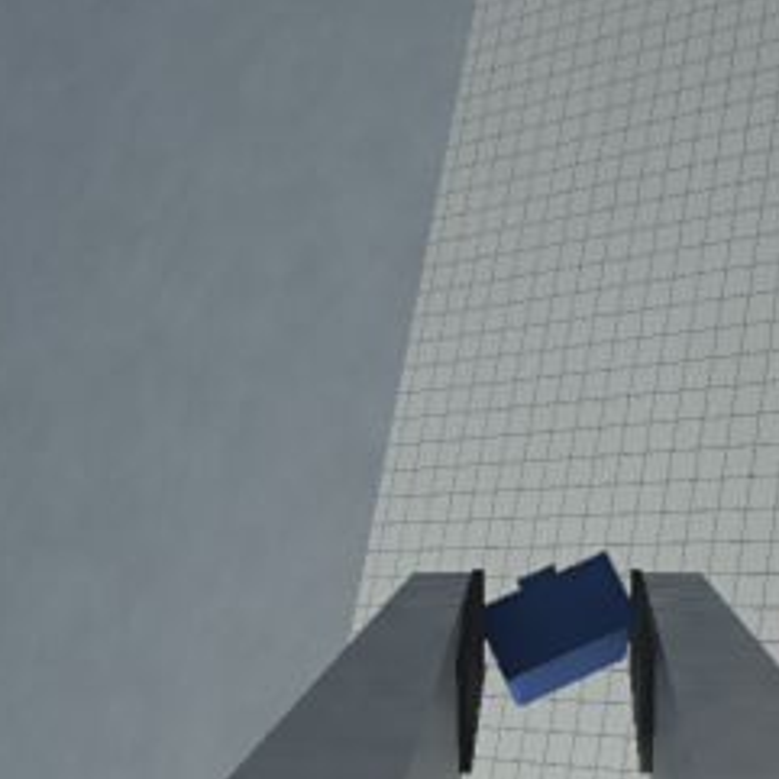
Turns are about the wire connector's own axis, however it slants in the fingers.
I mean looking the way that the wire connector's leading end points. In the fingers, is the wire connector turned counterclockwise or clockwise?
counterclockwise
